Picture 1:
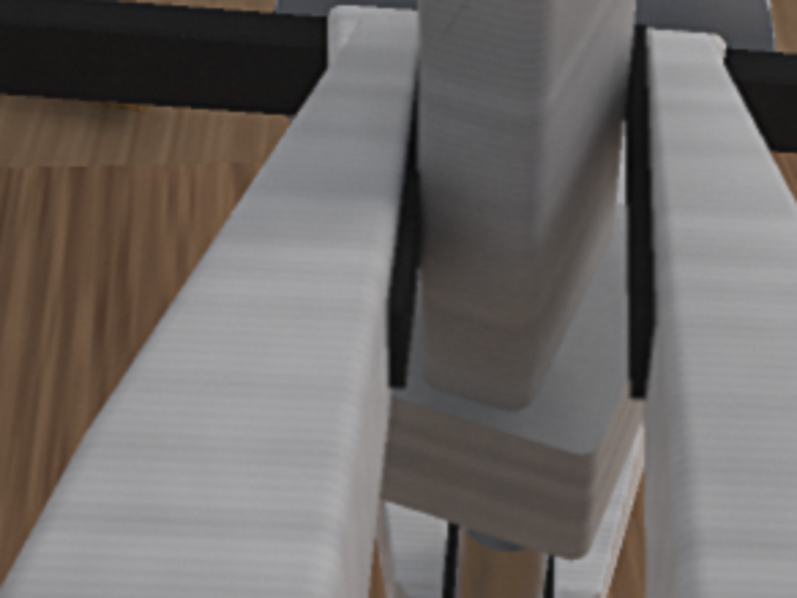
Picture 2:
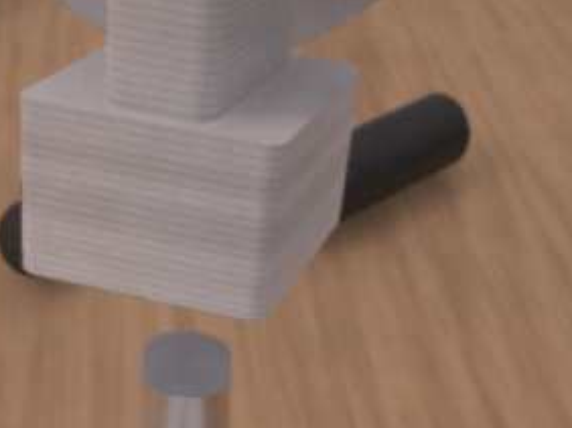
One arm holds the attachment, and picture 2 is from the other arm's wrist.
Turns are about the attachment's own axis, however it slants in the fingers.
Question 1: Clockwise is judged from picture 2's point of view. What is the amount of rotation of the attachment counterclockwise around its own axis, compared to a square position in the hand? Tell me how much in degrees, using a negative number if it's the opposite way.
-18

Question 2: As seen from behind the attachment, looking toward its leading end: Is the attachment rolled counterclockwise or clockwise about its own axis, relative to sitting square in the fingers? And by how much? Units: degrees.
Clockwise, 18°

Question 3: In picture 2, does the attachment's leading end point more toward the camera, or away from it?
Away
